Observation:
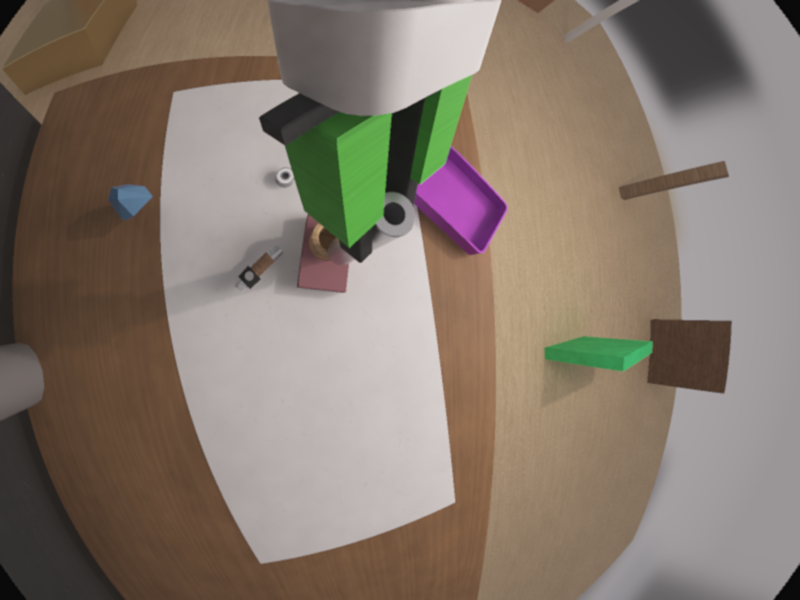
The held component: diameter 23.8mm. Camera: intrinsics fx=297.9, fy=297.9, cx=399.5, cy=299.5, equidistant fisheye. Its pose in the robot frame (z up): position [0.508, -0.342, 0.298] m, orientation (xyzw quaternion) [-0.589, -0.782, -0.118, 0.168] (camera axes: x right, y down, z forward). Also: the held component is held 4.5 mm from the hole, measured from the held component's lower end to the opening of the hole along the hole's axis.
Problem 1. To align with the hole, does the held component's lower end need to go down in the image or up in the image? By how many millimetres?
up, 13.6 mm
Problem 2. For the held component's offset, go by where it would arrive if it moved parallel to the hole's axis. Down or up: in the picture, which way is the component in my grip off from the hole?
down
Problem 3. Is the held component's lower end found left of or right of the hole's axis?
right
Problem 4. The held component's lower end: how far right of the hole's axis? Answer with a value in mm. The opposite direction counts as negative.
7.5
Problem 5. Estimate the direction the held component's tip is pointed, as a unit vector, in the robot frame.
[-0.01, 0.00, -1.00]
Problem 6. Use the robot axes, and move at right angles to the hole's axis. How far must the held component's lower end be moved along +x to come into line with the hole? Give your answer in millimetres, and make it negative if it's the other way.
-11.0
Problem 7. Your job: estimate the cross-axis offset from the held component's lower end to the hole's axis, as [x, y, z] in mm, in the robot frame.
[-11.0, -10.9, 0.0]
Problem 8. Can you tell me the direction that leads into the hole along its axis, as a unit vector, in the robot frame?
[0.00, 0.00, -1.00]
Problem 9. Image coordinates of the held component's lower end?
[341, 251]
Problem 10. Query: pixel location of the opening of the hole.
[332, 237]
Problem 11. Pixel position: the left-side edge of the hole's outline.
[318, 236]
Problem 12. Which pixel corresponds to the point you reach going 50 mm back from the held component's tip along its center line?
[356, 240]
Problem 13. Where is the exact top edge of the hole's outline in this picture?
[332, 224]
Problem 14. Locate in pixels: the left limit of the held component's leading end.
[327, 251]
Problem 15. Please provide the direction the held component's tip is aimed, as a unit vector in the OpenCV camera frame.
[-0.40, 0.00, 0.92]
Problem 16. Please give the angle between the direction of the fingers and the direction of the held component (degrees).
25°
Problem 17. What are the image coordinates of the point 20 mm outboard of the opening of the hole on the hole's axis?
[336, 231]
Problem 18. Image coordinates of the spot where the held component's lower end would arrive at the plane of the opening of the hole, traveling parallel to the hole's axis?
[340, 252]
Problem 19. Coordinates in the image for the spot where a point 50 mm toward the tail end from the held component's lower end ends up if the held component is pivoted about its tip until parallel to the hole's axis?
[356, 240]
